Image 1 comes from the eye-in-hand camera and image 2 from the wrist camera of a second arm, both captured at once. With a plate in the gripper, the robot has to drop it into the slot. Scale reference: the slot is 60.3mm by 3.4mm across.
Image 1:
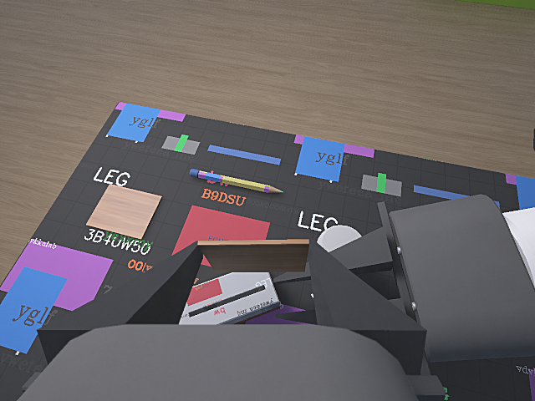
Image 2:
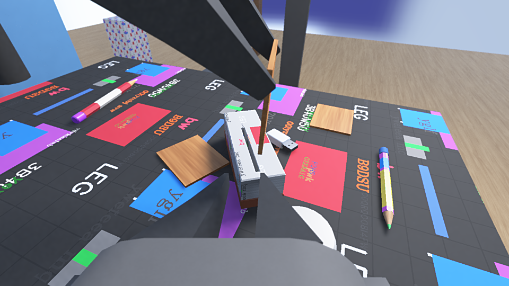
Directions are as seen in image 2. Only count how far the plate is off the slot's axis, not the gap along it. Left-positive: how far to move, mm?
10.6 mm
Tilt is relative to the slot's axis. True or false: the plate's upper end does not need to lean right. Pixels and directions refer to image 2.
true
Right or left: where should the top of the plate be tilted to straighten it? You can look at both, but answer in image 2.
left
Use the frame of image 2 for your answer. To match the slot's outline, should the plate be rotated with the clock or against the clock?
against
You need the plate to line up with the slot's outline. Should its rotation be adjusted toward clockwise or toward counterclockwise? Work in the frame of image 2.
It should be adjusted toward counterclockwise.
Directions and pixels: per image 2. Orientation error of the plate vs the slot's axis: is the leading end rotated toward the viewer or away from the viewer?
toward
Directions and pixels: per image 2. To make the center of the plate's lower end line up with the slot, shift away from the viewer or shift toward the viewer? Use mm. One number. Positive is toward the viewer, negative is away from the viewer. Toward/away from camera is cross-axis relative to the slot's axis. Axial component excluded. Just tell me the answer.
-27.1
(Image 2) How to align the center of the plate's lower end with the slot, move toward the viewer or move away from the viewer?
away
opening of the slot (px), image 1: (227, 300)
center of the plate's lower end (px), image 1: (259, 270)
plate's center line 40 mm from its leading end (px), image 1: (254, 247)
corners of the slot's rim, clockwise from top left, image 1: (188, 312), (264, 285), (265, 289), (189, 317)
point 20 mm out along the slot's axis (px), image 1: (223, 296)
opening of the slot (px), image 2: (249, 147)
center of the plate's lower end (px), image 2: (264, 127)
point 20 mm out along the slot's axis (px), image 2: (249, 127)
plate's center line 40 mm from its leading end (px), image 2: (271, 66)
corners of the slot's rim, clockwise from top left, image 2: (240, 127), (244, 127), (259, 171), (255, 171)
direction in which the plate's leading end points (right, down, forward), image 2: [-0.08, 0.81, 0.59]
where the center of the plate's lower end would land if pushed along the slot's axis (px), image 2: (261, 169)
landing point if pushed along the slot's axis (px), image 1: (261, 283)
